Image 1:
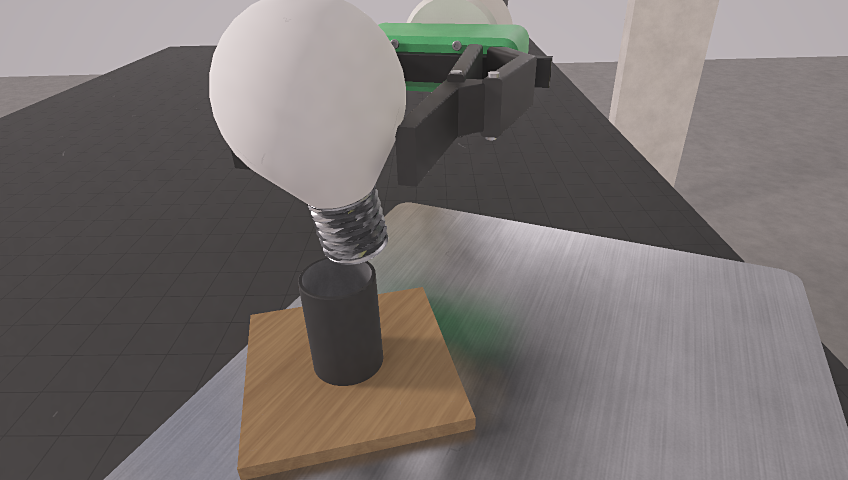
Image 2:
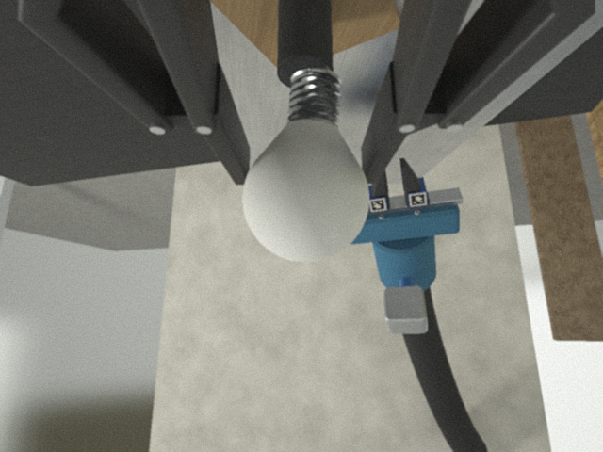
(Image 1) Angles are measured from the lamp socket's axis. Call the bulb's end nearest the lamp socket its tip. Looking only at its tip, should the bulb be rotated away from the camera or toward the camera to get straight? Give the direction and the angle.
Toward the camera, 5°

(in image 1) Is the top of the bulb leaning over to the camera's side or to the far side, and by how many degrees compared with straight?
To the camera's side, 5 degrees.

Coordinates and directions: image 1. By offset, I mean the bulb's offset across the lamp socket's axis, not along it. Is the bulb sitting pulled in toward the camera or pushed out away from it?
Pushed out away from the camera, 4.9 mm.

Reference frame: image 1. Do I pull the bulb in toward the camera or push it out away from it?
Pull it in toward the camera, 4.9 mm.

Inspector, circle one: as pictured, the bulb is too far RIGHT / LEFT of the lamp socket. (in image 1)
Right

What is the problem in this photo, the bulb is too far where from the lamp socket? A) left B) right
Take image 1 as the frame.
B

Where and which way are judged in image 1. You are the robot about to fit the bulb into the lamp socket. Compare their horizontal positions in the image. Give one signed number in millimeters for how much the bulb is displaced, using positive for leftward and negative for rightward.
-8.9 mm

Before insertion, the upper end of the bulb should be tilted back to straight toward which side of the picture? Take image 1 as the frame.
Right

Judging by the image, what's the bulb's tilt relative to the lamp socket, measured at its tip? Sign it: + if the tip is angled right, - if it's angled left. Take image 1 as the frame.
9°

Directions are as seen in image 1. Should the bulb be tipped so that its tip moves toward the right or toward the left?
Its tip should move toward the left.
